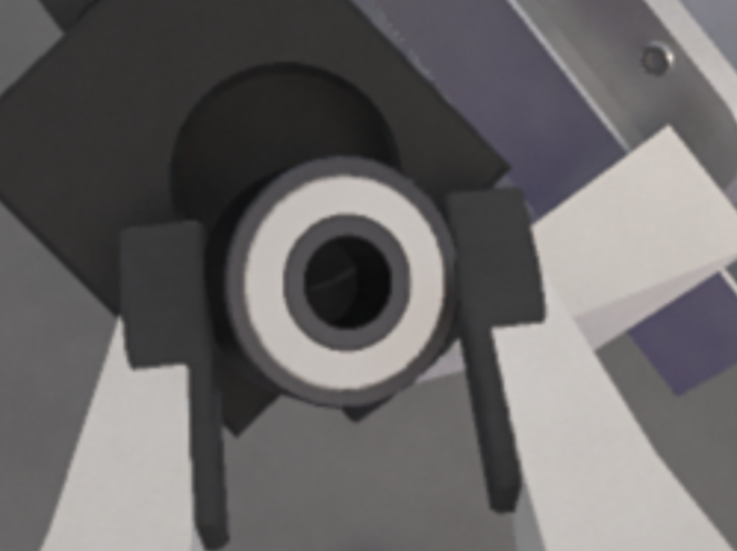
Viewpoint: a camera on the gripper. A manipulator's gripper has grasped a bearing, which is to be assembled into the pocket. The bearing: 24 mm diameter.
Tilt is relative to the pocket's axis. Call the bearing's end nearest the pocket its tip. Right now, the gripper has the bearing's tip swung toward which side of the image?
Left
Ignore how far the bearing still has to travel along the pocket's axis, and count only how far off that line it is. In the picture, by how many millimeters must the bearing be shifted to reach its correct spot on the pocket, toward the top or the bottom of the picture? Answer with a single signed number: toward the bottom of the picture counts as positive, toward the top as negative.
-11 mm
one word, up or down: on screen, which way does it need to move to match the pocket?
up
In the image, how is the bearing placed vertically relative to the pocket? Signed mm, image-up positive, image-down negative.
-11 mm
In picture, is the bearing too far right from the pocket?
Yes
